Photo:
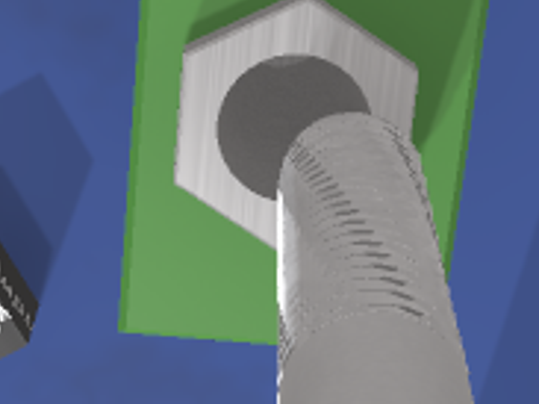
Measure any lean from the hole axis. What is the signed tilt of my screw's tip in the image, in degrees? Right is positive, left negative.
2.1°
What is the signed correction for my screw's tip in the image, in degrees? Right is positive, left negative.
-2.1°
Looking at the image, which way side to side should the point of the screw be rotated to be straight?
Left
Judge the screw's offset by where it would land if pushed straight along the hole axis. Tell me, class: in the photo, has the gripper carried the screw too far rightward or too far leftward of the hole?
It has carried it too far rightward.
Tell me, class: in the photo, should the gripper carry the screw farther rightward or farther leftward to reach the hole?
It should carry it farther leftward.
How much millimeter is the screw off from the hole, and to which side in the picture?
5.2 mm to the right
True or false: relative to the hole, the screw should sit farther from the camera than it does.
False
